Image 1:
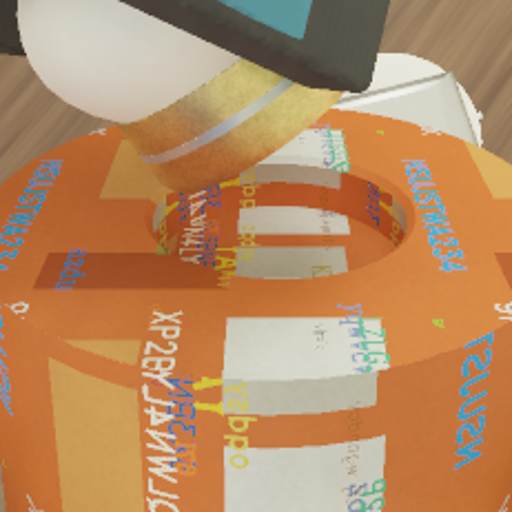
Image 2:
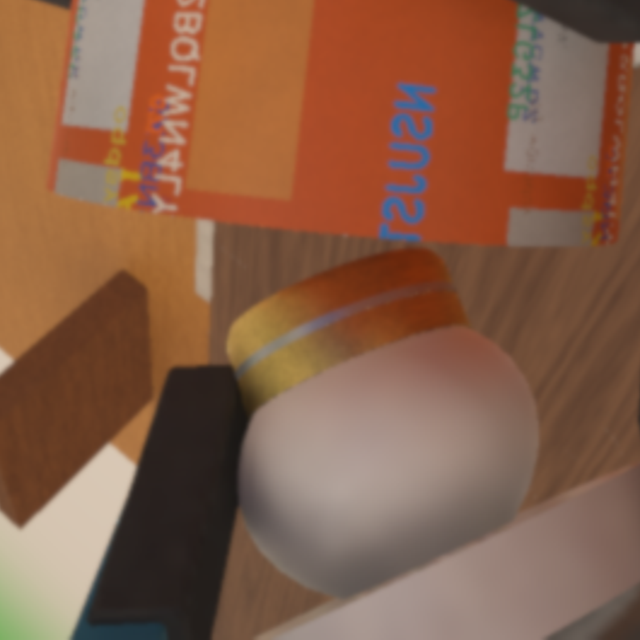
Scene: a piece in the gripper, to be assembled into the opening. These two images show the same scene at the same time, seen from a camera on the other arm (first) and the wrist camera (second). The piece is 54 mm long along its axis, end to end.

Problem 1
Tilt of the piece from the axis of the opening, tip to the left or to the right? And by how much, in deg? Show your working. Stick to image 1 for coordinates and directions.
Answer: Tip at (264, 121)
10 mm back along its center line: (219, 56)
If it were straight, that would be at (264, 44)
The difference has a component of 45.3 px to the left
At about 8.13 px/mm, that's 45.3 / 8.13 = 5.6 mm
Its back end leans asin(5.6 / 10) = 34° that way, so its tip points to the right
=> right, 34°
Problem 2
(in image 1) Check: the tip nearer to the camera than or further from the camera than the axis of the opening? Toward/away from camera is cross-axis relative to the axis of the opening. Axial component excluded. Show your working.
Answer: Image 1: tip at (264, 121), opening at (279, 208)
Image 2: tip at (335, 296), opening at (324, 208)
Let g be the gap along the axis, d the offset away from image 1's camera, and s the offset to the right in image 1
s ≈ -2.0 mm
In image 1 it looks 10.9 mm out along the axis: 0.89 g + 0.45 d = 10.9
In image 2 it looks 2.7 mm across the axis (right is positive): 0.72 d - 0.7 s = 2.7
Solving: g = 11.3 mm, d = 1.8 mm
=> further
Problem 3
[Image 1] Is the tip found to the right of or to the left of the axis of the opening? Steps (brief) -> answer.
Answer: Tip at (264, 121), opening at (279, 208)
Gap along the axis ≈ 11.3 mm
Pushed straight in, it lands at (264, 202)
Its miss has a component of 15.3 px to the left
Scale that way ≈ 7.74 px/mm
Offset = 15.3 / 7.74 = 2.0 mm
=> left
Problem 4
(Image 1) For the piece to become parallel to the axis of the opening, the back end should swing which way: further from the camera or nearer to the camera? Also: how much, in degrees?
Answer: nearer, 4°
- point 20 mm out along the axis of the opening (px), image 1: (280, 59)
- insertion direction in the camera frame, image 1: [0.00, 0.94, 0.33]
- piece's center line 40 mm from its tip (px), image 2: (449, 614)
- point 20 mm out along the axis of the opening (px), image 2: (307, 361)
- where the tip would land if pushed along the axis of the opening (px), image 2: (344, 209)
